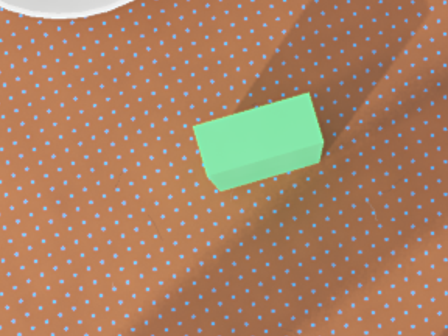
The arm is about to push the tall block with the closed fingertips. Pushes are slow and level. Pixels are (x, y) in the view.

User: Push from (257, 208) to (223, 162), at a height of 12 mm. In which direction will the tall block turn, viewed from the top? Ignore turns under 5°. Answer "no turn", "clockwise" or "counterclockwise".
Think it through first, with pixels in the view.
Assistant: In the view, it goes mostly up.
The center of mass is at (261, 145). Projected to the push's height, it's at (263, 153).
The push's line passes left of the center of mass.
Pushing up, left of the center of mass, turns it clockwise.
Answer: clockwise
